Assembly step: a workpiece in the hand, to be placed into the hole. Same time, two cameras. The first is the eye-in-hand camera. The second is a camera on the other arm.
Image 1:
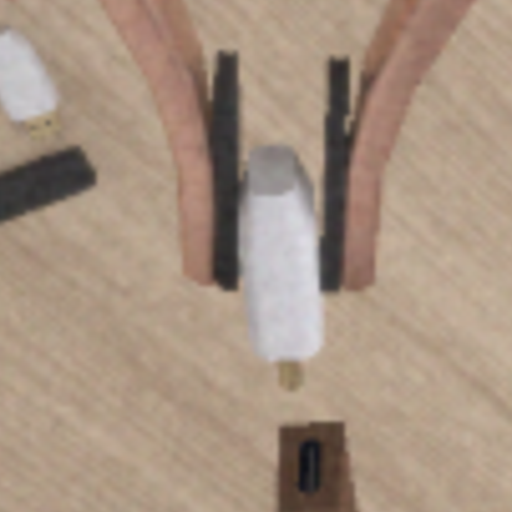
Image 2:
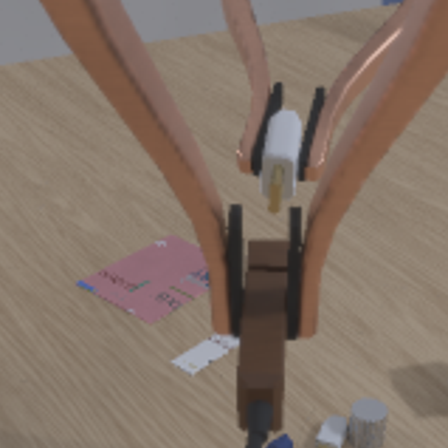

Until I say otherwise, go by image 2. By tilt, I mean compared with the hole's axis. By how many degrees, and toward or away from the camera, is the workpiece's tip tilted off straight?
4 degrees, away from the camera.

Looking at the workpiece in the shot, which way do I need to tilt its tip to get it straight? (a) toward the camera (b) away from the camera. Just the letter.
a

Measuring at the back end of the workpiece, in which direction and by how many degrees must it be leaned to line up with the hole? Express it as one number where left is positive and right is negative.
+4°

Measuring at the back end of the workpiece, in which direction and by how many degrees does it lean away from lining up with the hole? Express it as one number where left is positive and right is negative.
-4°

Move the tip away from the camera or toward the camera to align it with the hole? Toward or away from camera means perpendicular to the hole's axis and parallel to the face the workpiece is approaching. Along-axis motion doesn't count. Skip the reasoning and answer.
away

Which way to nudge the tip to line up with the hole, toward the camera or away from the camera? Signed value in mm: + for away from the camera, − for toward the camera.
3

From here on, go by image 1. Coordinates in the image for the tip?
(291, 363)

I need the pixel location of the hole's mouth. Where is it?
(310, 465)

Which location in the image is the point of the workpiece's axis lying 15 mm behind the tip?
(281, 266)

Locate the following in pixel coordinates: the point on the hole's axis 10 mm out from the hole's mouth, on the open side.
(299, 407)

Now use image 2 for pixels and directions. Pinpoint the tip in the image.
(274, 199)

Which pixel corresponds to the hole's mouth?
(268, 267)

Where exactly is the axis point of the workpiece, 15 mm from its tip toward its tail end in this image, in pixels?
(281, 157)

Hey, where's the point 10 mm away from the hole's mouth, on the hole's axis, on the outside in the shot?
(270, 236)

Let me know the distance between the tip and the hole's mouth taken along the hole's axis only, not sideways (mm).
20

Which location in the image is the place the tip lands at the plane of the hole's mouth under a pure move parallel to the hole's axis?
(271, 257)

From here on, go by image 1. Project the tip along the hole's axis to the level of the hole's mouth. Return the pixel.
(314, 481)

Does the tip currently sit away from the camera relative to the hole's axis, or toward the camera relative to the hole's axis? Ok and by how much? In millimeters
3 mm toward

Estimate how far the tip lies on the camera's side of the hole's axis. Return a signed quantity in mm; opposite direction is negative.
3

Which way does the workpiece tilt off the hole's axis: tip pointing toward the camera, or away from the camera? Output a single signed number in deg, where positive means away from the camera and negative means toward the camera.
4
